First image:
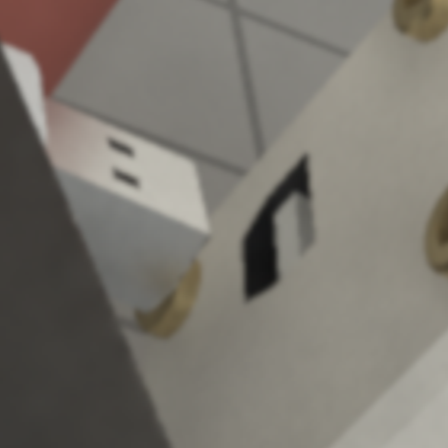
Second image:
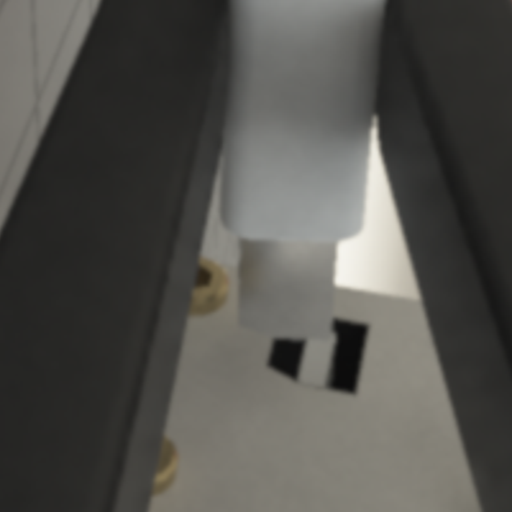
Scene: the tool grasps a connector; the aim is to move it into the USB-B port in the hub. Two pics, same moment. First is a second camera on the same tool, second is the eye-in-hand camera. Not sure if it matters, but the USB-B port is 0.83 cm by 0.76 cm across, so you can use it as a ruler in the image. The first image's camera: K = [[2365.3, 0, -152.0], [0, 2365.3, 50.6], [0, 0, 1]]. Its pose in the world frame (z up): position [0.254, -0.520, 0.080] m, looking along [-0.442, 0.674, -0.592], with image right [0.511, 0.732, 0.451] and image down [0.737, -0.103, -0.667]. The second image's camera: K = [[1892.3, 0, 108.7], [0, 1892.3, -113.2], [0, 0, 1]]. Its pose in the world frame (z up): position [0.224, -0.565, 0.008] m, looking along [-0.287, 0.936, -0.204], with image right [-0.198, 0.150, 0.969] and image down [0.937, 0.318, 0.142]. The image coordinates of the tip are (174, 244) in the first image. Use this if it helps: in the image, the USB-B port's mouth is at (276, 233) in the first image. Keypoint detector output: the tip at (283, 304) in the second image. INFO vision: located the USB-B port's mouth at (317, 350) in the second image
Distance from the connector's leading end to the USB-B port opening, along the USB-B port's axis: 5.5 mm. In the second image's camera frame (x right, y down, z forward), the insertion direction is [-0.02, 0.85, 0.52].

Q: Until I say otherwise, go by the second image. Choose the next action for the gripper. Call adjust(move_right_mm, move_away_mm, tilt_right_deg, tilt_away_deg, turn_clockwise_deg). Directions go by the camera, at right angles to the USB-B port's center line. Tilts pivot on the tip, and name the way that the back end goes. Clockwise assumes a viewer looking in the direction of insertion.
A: adjust(3.1, 1.0, 1, 0, 11)
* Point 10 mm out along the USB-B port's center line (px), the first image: (136, 169)
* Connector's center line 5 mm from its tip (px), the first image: (103, 212)
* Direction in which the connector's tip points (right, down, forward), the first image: [0.89, 0.40, 0.21]
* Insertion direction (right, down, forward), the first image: [0.89, 0.41, 0.22]
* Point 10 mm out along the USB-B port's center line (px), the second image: (326, 259)
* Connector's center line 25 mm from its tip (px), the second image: (299, 53)
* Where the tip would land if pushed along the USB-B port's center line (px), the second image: (278, 354)
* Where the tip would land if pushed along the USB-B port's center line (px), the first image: (250, 278)
